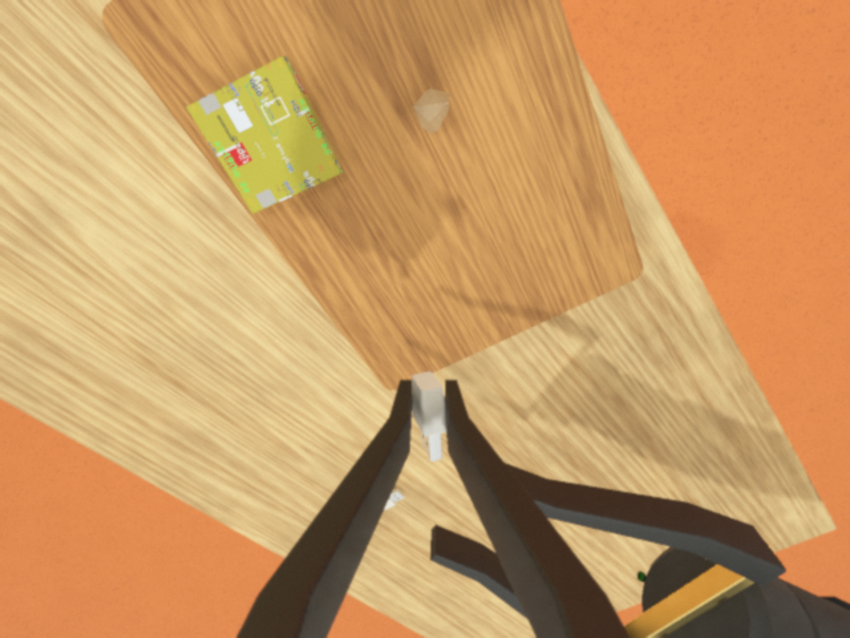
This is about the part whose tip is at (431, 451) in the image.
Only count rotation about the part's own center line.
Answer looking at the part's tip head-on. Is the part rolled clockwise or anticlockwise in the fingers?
clockwise

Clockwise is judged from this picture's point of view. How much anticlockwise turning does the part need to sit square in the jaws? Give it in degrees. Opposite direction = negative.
-17

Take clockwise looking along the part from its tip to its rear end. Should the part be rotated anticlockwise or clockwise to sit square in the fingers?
anticlockwise
